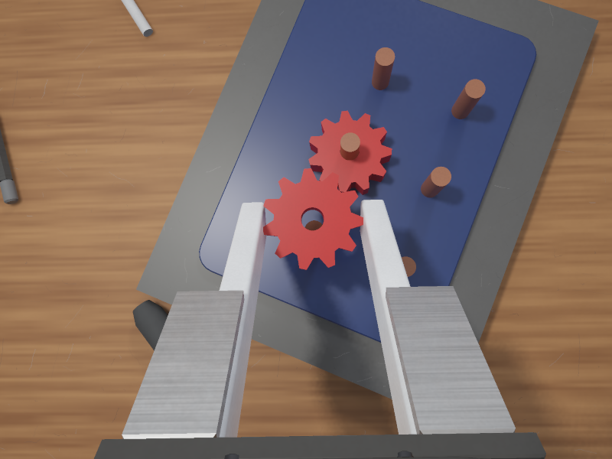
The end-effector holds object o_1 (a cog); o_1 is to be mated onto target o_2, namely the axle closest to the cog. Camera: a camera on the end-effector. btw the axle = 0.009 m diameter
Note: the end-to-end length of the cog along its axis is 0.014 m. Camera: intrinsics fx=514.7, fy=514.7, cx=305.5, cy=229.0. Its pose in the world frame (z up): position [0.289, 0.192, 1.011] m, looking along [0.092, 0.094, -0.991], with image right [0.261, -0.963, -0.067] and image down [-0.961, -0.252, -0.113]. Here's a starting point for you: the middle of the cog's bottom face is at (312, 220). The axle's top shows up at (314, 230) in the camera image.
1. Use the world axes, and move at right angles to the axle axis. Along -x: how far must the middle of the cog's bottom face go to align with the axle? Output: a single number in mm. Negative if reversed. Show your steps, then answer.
Move right ≈ 0.1 mm, along [0.26, -0.97, 0.00]
Move toward the bottom of the picture ≈ 2.7 mm, along [-0.97, -0.26, 0.00]
x: 0.1 × 0.26 + 2.7 × -0.97 = -2.6 mm
So: 2.6
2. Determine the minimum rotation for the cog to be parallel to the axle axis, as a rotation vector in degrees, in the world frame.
[-4, 4, 0]
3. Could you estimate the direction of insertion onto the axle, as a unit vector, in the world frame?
[0.00, 0.00, -1.00]
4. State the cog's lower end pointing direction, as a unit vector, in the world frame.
[0.06, 0.07, -1.00]
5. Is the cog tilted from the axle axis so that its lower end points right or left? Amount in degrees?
Left, 3°
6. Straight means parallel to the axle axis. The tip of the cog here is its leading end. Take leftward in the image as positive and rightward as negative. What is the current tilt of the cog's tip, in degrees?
3°
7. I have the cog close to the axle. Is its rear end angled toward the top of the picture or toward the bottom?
Bottom
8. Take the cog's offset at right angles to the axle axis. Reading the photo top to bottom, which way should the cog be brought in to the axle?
Toward the bottom
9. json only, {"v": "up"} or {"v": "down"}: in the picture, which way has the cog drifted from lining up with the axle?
{"v": "up"}
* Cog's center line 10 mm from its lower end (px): (312, 219)
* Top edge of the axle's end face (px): (314, 220)
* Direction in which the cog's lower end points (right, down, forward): [0.01, 0.03, 1.00]
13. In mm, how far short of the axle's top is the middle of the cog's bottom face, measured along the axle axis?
Hard to tell when looking along the axis: roughly 0 to 23 mm. A look from the side would settle it.
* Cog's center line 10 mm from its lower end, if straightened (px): (311, 217)
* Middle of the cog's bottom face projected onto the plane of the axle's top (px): (314, 224)
